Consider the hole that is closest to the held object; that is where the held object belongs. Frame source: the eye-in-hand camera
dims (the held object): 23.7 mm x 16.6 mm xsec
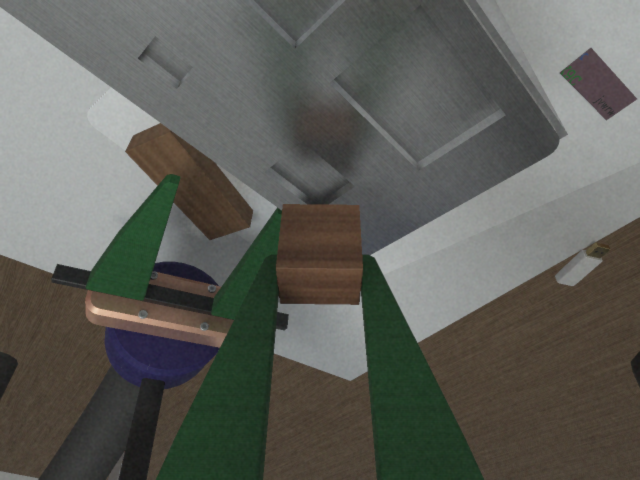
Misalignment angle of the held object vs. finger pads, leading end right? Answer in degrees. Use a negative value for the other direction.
+1

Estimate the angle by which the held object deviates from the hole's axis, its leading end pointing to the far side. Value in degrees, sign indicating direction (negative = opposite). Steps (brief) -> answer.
Leading end at [321, 223]
20 mm back along its center line: [319, 270]
If it were straight, that would be at [318, 271]
The difference has a component of 0.9 px to the near side
At about 2.12 px/mm, that's 0.9 / 2.12 = 0.4 mm
Its back end leans asin(0.4 / 20) = 1° that way, so its leading end points to the far side
So: +1

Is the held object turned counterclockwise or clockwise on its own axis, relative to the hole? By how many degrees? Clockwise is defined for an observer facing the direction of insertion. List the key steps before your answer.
Across its leading end, its midline runs from [284, 222] to [357, 223]
Matched to the hole, that would run from [294, 203] to [345, 241]
So it's rolled about 46° counterclockwise
So: Counterclockwise, 46°

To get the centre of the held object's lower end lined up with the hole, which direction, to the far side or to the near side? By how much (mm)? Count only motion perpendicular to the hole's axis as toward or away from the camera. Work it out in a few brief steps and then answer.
Leading end at [321, 223], hole at [310, 179]
Gap along the axis ≈ 16.8 mm
Pushed straight in, it lands at [322, 188]
Its miss has a component of 8.2 px to the far side
Scale that way ≈ 2.21 px/mm
Offset = 8.2 / 2.21 = 3.7 mm
So: Near side, 3.7 mm
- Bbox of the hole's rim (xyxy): [264, 141, 355, 212]
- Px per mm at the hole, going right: 2.9
